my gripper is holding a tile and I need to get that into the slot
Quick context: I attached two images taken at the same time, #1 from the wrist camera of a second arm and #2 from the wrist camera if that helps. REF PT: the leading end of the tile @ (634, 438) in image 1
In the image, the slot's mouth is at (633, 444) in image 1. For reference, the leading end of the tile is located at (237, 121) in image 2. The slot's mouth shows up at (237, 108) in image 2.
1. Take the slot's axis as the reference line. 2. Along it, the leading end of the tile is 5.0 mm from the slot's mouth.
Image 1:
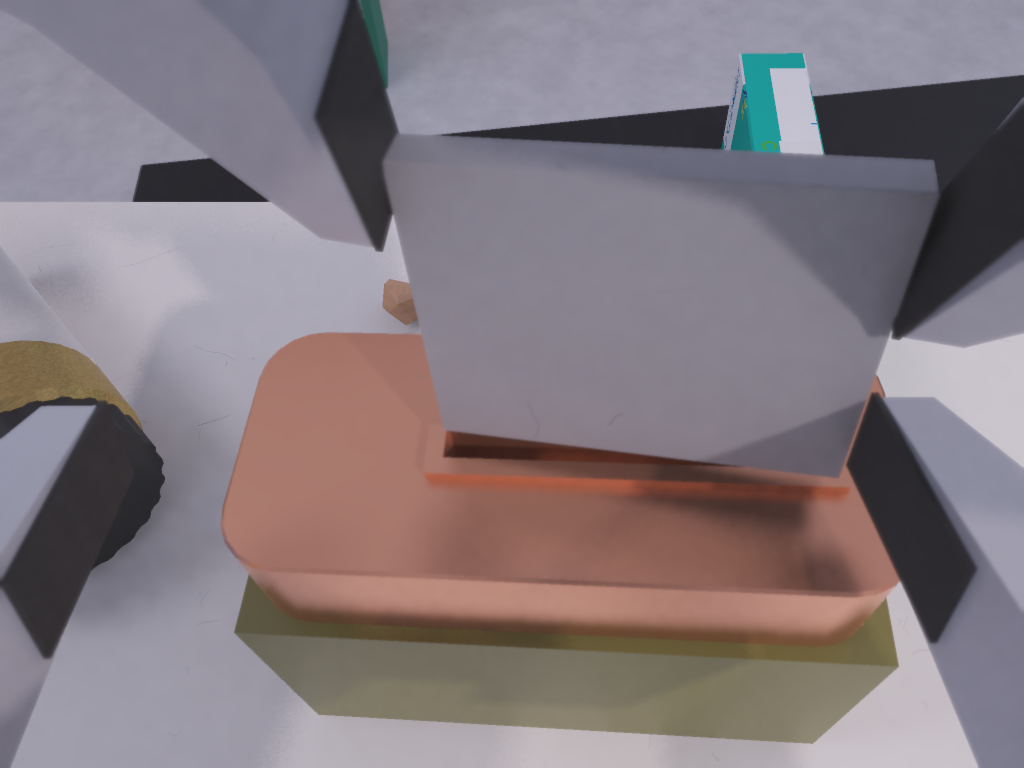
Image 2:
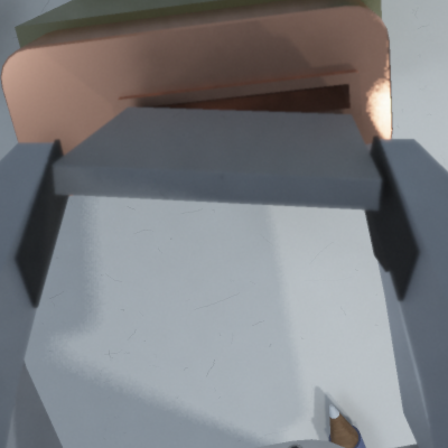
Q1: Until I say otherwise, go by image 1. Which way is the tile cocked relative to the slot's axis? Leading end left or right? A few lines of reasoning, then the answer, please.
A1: Leading end at (634, 438)
50 mm back along its center line: (644, 169)
If it were straight, that would be at (662, 204)
The difference has a component of 22.4 px left
At about 9.14 px/mm, that's 22.4 / 9.14 = 2.5 mm
Its back end leans asin(2.5 / 50) = 3° that way, so its leading end points right
=> right

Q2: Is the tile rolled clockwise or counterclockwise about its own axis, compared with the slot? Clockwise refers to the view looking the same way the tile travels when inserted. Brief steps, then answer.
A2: Across its leading end, its midline runs from (448, 416) to (837, 462)
Matched to the slot, that would run from (443, 436) to (835, 440)
So it's rolled about 8° clockwise
=> clockwise

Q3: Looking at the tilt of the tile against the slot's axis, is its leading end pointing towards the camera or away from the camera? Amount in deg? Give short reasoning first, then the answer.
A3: If it were straight, the tile would be seen about 31° from end-on
It's seen about 37° from end-on
Its back end leans 37 - 31 = 6° away from the camera, so its leading end points towards the camera
=> towards, 6°

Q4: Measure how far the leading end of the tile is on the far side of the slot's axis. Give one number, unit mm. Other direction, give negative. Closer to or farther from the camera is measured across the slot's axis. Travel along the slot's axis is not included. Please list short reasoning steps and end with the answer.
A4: Image 1: leading end at (634, 438), slot at (633, 444)
Image 2: leading end at (237, 121), slot at (237, 108)
Let g be the gap along the axis, d the offset away from image 1's camera, and s the offset to the right in image 1
s ≈ 0.0 mm
In image 1 it looks 0.9 mm out along the axis: 0.5 g + 0.86 d = 0.9
In image 2 it looks 3.4 mm out along the axis: 0.33 g - 0.94 d - 0.13 s = 3.4
Solving: g = 5.0 mm, d = -1.9 mm
=> -1.9
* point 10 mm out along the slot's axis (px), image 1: (637, 411)
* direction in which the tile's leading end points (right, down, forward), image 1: [0.08, 0.66, 0.75]
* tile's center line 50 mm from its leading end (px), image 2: (212, 185)
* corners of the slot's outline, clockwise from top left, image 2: (127, 108), (349, 83), (350, 108), (132, 132)
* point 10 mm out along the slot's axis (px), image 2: (236, 121)
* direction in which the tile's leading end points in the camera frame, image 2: [0.10, -0.25, 0.96]
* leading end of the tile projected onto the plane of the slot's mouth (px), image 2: (238, 114)
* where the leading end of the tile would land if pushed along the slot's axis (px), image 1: (632, 454)
